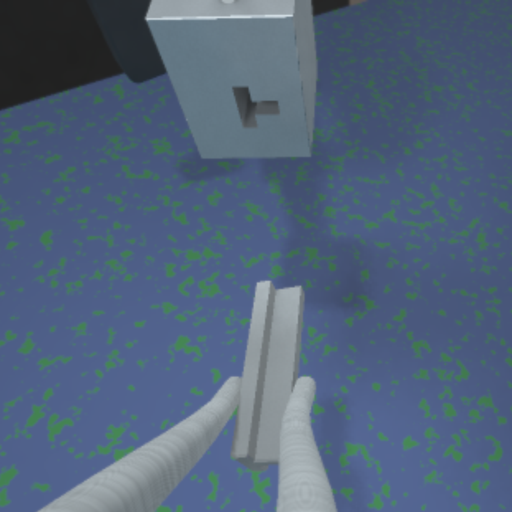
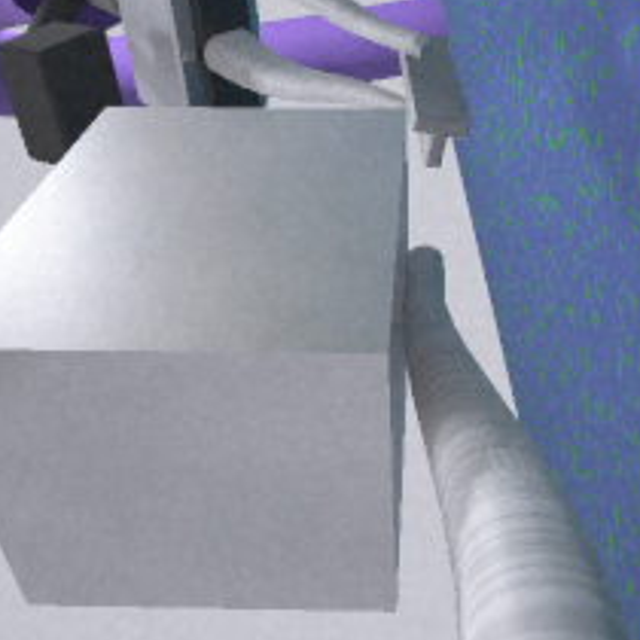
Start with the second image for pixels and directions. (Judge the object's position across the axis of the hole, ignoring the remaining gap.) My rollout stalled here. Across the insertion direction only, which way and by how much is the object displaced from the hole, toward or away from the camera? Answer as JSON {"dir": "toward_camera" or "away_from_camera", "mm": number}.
{"dir": "away_from_camera", "mm": 5.4}
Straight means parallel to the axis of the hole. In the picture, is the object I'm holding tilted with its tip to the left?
No
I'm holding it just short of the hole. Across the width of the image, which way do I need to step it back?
To the left.
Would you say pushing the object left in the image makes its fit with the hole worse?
No
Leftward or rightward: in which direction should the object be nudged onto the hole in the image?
Leftward
